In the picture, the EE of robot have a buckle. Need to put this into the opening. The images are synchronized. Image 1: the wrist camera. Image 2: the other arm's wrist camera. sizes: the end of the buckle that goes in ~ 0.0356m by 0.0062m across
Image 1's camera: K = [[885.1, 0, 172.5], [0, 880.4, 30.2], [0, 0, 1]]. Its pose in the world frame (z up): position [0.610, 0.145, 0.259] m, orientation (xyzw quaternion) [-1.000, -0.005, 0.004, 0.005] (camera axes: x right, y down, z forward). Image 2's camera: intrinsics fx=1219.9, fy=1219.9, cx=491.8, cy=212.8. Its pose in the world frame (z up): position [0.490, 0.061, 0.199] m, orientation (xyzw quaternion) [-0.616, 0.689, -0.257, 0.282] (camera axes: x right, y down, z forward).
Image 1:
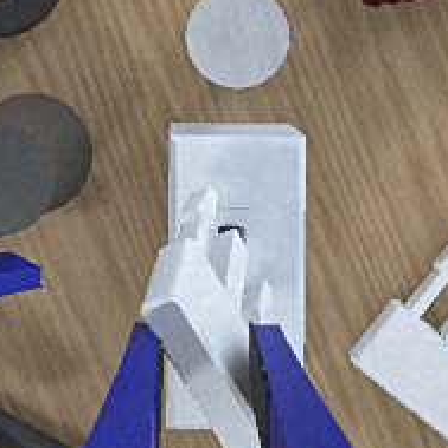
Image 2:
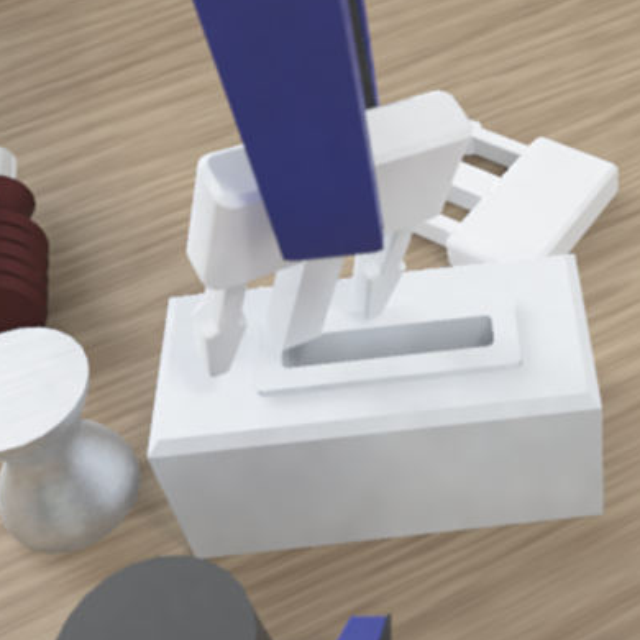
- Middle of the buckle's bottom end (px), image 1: (230, 243)
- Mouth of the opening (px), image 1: (230, 298)
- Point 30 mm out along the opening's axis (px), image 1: (238, 338)
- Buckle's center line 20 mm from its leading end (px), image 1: (222, 291)
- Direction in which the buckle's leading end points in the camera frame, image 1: [0.16, -0.31, 0.94]
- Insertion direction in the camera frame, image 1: [0.01, 0.01, 1.00]
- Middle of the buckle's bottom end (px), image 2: (292, 330)
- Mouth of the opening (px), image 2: (387, 341)
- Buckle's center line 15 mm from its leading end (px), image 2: (305, 281)
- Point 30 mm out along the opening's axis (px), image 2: (361, 218)
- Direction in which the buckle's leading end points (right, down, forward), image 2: [-0.26, 0.59, 0.76]
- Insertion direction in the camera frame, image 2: [0.07, 0.70, 0.71]
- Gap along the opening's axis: 0.0063 m
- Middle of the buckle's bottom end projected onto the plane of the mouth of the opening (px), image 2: (299, 353)
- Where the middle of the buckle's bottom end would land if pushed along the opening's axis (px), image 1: (229, 237)
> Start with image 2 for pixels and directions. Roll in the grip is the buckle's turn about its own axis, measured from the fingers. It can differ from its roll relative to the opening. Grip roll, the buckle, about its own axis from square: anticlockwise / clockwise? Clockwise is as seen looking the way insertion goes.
Anticlockwise
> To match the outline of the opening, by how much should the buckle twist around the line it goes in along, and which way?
Clockwise, 28°.
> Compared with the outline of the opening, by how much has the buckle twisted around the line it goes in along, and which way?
Anticlockwise, 28°.
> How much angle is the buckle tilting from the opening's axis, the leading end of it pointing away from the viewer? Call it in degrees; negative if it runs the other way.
12
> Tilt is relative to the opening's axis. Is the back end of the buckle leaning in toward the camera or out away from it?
toward
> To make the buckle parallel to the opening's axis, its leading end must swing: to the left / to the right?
Right
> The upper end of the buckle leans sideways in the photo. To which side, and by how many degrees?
Right, 17°
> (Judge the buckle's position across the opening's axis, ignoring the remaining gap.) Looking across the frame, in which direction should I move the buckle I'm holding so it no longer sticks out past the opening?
To the right.
